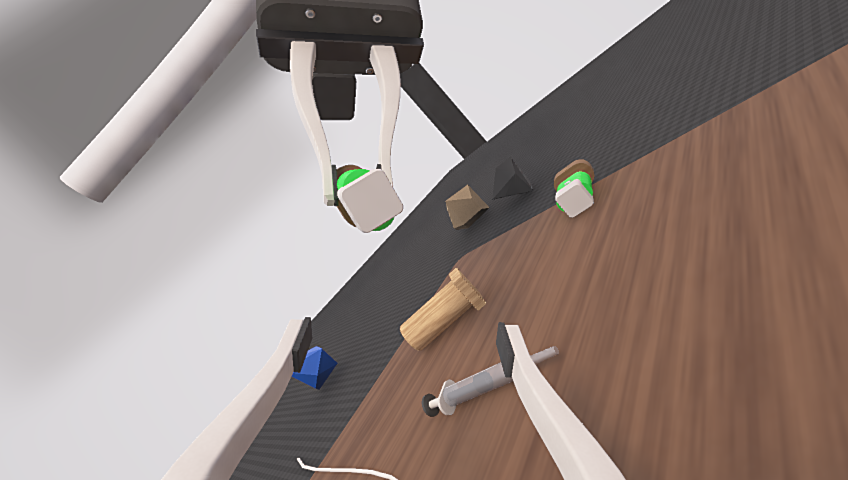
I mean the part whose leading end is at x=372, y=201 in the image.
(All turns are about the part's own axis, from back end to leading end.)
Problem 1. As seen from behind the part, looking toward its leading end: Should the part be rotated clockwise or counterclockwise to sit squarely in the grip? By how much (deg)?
29 deg counterclockwise
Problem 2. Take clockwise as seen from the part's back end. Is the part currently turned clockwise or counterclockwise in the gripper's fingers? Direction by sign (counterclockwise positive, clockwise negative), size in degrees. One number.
-29
